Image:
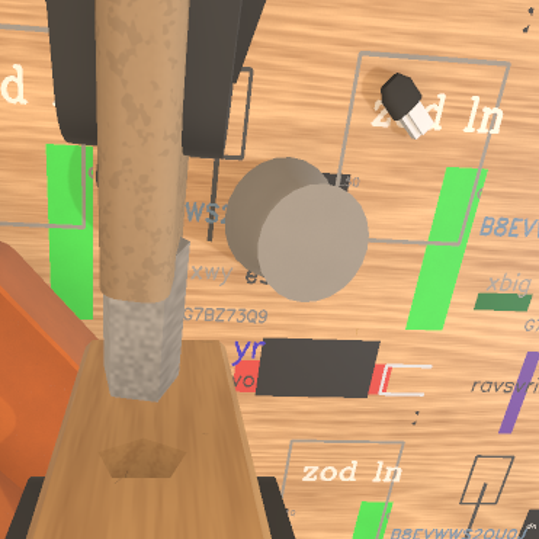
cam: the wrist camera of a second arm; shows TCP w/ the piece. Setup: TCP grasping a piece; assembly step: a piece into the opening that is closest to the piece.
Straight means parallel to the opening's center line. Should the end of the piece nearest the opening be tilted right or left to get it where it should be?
right
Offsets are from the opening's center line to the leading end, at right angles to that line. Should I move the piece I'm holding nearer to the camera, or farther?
I should move it nearer.
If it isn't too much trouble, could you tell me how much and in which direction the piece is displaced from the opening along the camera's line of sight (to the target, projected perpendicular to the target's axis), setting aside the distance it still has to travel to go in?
9.8 mm away from the camera
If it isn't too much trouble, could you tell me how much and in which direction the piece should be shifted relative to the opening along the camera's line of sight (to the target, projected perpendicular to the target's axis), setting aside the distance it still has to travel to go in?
9.8 mm toward the camera
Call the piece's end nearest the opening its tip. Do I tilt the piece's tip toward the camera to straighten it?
Yes.
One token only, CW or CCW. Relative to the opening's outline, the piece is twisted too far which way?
CW
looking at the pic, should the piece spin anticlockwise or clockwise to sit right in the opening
anticlockwise
